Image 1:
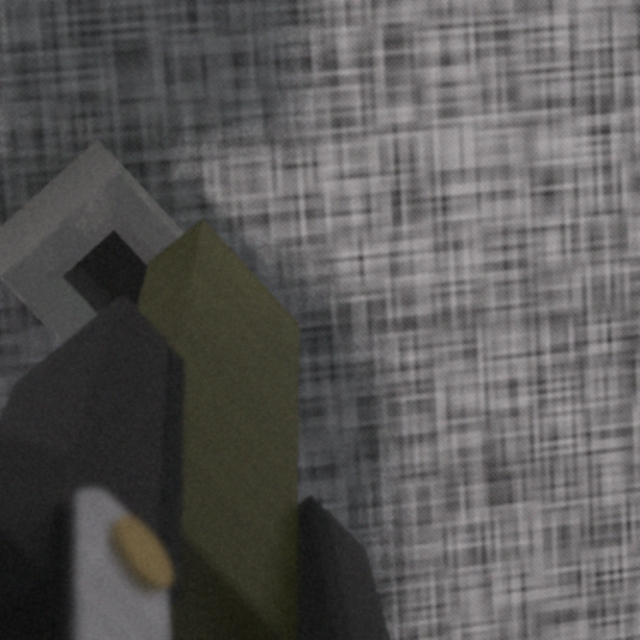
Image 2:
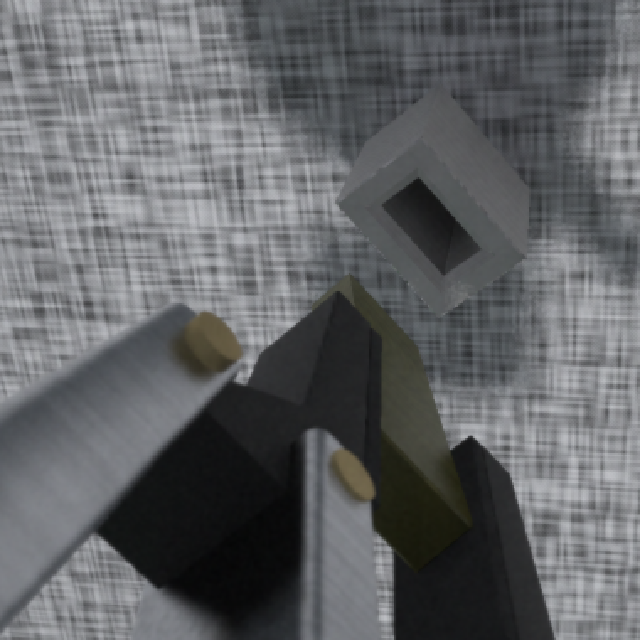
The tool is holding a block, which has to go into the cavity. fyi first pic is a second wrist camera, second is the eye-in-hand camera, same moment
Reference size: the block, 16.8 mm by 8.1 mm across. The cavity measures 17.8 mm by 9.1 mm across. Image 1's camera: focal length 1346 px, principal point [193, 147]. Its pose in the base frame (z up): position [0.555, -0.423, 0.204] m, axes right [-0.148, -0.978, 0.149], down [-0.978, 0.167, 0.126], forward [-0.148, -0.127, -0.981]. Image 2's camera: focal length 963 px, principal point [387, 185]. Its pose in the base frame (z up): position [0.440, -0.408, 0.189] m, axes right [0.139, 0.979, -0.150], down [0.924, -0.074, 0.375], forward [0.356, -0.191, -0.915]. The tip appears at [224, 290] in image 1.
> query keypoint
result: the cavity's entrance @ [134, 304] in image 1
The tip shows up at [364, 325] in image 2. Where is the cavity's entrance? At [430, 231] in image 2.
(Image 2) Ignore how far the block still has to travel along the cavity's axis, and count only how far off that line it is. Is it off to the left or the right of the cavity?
left

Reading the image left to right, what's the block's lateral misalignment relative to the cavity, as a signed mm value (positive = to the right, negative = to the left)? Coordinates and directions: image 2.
-6 mm

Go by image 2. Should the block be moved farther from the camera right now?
No

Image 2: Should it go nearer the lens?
Yes

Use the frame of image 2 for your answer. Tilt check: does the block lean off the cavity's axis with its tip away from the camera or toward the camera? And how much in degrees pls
Away, 15°
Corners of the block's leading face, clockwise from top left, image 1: [149, 259], [203, 217], [299, 322], [245, 362]
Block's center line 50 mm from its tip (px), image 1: [189, 557]
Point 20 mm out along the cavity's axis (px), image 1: [153, 346]
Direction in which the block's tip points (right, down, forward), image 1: [0.08, -0.32, 0.94]
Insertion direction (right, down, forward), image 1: [-0.15, -0.13, 0.98]
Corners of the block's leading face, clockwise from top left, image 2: [311, 304], [349, 271], [417, 345], [379, 377]
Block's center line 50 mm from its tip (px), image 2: [390, 474]
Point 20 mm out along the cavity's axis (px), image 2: [416, 283]
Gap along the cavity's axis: 23 mm
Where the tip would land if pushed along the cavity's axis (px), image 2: [385, 262]
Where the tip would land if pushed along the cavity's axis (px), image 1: [195, 251]

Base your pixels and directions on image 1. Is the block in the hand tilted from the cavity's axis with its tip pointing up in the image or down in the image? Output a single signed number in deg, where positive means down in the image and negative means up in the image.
-12
